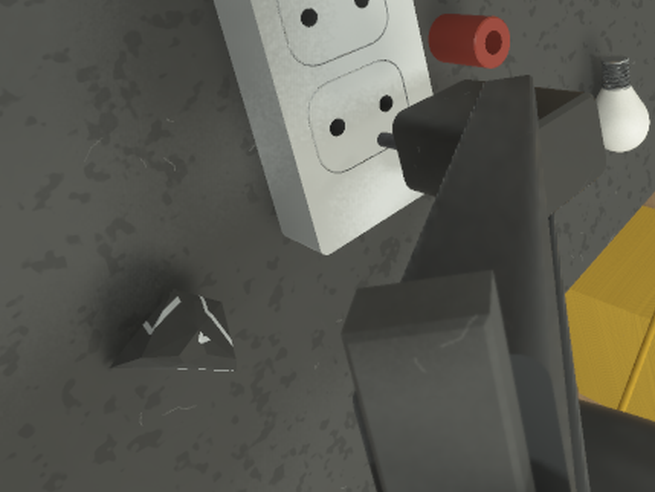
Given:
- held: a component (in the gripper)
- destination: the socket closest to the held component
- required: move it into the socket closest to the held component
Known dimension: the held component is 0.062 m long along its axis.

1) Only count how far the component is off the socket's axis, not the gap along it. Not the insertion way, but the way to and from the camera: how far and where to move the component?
4.5 mm closer to the camera
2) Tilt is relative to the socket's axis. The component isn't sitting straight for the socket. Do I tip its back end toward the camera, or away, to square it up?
Away
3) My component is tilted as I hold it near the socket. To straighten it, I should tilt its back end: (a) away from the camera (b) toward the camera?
a
